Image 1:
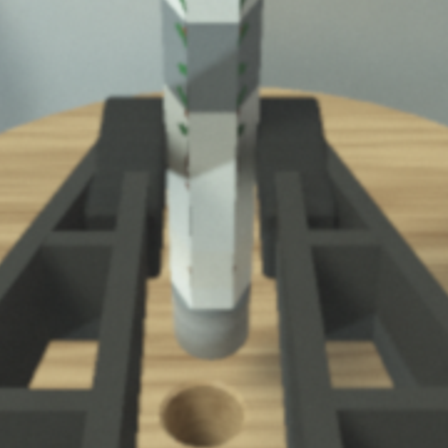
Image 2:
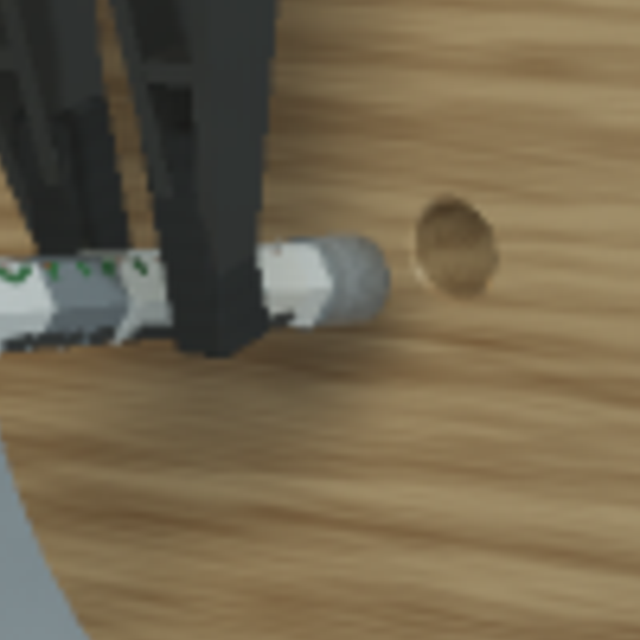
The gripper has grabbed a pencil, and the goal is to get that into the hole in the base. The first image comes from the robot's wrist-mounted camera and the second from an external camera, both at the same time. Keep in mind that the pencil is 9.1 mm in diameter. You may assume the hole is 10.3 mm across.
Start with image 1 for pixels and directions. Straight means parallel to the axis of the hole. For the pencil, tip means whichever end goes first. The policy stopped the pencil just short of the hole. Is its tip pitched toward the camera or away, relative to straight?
Its tip is pitched away from the camera.

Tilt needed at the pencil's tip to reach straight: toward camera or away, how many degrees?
Toward, 9°

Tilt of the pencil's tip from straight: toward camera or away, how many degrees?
Away, 9°

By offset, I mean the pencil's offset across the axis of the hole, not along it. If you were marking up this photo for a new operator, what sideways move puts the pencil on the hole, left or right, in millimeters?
Left, 1.0 mm

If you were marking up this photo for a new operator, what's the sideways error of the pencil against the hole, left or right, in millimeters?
Right, 1.0 mm

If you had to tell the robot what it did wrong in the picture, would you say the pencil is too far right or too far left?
I'd say it's too far right.
